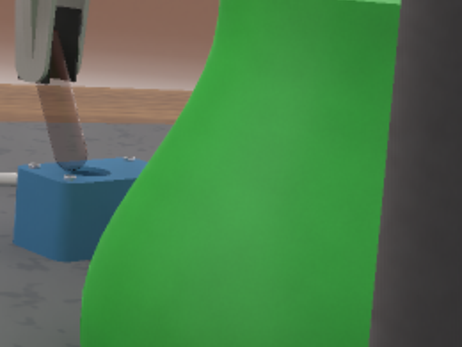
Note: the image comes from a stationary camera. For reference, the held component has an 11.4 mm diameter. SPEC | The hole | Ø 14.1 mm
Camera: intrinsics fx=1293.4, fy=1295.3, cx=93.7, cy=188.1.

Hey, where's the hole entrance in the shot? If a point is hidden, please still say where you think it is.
(86, 171)
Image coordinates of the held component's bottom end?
(74, 169)
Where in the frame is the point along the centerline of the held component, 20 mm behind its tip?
(60, 113)
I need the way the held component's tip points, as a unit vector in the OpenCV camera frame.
[0.23, 0.95, 0.21]
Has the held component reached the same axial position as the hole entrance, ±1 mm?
Yes
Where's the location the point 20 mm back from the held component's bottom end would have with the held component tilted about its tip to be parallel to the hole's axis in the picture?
(79, 111)
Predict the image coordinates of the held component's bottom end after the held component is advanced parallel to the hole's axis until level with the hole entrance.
(74, 172)
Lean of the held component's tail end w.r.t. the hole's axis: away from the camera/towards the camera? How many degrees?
1 degree towards
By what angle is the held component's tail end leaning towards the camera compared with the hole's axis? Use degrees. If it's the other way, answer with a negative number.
1
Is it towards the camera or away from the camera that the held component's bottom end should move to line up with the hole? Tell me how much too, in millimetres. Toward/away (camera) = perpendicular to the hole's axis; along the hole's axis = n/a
Can't tell exactly from this view: somewhere between 7 mm towards and 6 mm away. I'd look again from closer, or from another side.
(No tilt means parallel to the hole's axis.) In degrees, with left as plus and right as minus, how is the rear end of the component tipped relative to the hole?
+18°
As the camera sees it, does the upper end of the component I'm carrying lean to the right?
No
